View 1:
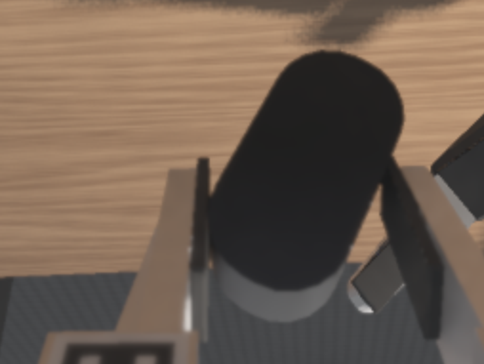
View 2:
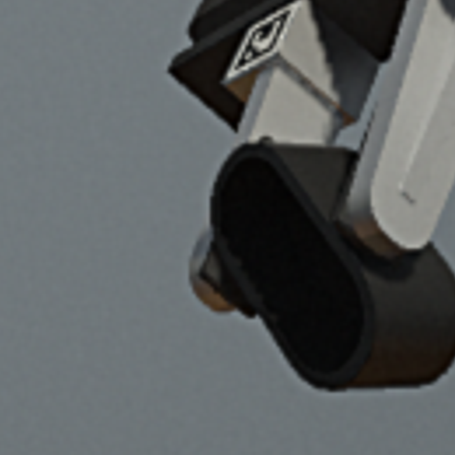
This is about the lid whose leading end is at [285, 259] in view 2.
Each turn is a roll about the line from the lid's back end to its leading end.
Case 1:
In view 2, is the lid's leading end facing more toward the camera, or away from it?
Toward
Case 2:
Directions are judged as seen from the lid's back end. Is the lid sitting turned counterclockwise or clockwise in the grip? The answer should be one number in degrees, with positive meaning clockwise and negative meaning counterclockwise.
29.5
